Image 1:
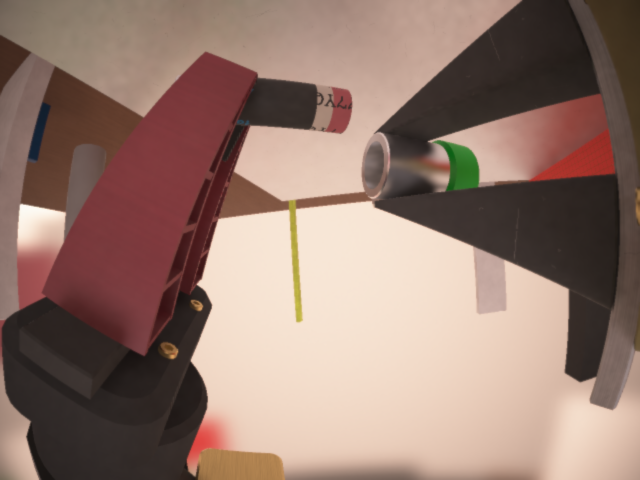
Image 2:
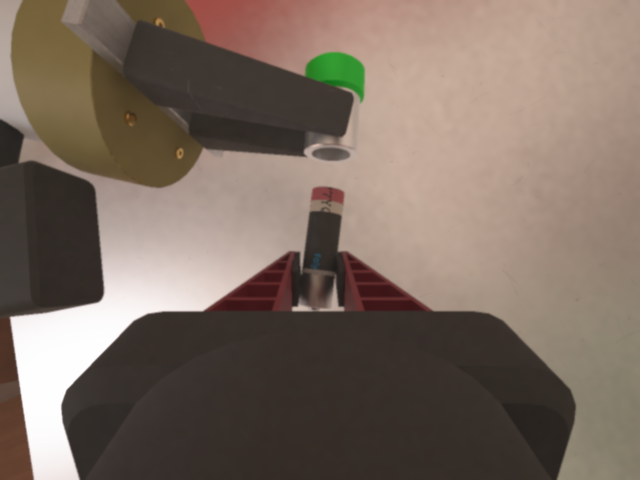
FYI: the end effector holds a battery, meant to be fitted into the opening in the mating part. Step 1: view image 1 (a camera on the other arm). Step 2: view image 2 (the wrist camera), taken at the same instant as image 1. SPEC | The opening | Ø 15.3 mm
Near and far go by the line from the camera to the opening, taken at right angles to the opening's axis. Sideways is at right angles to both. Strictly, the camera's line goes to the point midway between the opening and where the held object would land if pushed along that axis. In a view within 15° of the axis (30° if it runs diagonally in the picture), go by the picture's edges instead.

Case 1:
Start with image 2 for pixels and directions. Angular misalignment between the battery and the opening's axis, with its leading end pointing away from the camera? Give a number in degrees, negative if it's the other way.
1
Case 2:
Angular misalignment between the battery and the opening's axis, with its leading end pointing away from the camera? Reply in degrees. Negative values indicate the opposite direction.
1
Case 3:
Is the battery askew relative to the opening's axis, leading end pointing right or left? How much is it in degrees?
Right, 4°
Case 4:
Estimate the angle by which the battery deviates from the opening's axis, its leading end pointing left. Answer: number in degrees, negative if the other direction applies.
-4
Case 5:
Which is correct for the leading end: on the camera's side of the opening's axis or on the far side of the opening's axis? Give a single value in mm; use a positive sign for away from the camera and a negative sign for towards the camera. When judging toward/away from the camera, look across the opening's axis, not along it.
15.9
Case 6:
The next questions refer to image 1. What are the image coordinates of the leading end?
x=343, y=111
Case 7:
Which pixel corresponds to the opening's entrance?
x=373, y=165
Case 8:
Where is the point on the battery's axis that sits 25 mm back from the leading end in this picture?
x=262, y=102
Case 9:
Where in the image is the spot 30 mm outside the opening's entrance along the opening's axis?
x=276, y=155
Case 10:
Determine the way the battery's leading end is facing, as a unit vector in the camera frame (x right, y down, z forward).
[0.95, 0.00, 0.31]
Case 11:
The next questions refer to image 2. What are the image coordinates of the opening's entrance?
x=331, y=154
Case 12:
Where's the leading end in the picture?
x=328, y=190
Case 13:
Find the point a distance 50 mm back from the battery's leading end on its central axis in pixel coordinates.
x=314, y=306
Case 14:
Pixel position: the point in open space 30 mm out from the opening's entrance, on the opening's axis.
x=327, y=230
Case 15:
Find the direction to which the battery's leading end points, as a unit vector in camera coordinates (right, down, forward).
[0.12, -0.99, 0.11]
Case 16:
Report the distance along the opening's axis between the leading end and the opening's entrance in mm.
10.6 mm
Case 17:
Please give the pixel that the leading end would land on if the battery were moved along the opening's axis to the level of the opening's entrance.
x=329, y=167
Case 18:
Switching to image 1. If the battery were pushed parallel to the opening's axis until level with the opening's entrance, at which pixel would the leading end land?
x=375, y=116
